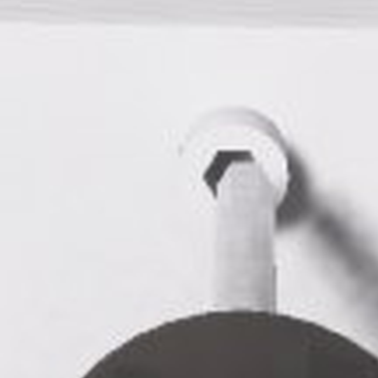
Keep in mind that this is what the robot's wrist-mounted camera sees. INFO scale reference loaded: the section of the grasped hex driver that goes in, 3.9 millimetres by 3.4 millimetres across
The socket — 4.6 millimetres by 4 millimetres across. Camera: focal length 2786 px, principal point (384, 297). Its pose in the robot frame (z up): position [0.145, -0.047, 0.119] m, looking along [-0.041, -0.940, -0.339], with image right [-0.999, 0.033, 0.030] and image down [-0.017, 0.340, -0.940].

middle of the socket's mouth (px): (233, 176)
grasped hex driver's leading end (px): (245, 185)
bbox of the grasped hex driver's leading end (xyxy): [218, 161, 272, 208]
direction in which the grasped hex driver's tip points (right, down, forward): [-0.04, -0.31, 0.95]
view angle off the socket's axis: 17°
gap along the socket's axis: 8.6 mm
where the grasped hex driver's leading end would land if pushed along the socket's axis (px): (245, 148)
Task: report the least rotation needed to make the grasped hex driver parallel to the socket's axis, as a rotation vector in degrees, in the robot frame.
[-2, 0, 0]
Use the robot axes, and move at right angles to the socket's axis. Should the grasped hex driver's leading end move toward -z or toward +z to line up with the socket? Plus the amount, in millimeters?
2.1 mm -z
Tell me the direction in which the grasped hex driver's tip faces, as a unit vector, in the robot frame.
[0.01, -1.00, -0.03]
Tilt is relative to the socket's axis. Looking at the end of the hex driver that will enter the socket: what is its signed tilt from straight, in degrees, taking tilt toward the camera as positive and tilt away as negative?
-2°
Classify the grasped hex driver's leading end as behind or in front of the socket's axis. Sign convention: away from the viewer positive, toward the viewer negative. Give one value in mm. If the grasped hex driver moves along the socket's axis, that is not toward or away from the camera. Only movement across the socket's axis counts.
-2.1
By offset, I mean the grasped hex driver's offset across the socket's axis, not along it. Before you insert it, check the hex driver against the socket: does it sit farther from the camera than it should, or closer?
Closer
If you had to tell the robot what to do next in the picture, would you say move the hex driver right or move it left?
I'd say move it left.
